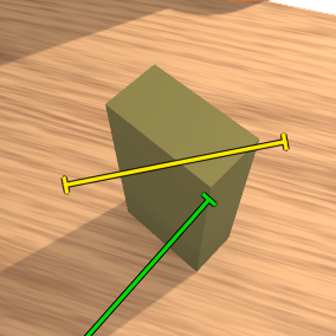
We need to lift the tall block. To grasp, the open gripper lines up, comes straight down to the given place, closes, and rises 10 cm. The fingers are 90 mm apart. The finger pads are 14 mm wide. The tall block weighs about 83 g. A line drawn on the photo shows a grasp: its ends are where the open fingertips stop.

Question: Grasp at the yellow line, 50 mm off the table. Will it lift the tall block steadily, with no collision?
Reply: Yes
